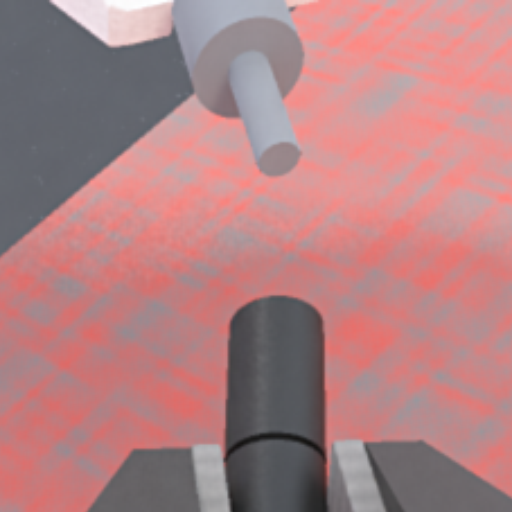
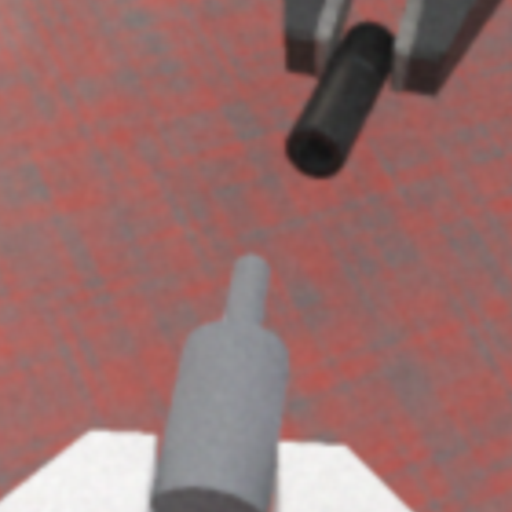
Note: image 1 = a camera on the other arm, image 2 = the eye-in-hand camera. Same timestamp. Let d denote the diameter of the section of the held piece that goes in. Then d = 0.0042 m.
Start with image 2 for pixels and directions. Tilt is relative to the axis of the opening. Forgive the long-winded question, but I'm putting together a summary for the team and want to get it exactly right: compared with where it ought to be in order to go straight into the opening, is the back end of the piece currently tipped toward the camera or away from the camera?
Toward
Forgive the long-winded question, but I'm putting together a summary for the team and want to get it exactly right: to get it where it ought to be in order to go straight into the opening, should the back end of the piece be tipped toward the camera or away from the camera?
Away
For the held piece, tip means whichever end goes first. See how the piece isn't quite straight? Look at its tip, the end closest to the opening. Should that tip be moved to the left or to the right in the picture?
Right
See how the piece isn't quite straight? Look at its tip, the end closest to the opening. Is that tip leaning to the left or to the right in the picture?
Left
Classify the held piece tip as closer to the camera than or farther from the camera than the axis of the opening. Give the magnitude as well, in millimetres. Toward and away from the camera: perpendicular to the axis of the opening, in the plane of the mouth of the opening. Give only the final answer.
farther, 0.1 mm
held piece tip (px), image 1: (279, 159)
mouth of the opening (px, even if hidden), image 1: (276, 325)
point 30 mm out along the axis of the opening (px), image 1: (278, 96)
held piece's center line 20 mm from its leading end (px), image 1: (234, 28)
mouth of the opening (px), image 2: (313, 154)
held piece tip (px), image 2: (252, 267)
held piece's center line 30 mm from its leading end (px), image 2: (212, 488)
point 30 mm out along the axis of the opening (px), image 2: (223, 324)
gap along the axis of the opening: 20.8 mm
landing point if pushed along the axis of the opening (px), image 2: (312, 154)
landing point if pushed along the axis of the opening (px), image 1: (277, 325)
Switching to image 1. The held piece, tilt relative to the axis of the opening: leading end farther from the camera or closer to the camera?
farther
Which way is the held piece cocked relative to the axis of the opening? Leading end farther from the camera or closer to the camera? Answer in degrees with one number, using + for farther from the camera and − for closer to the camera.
2
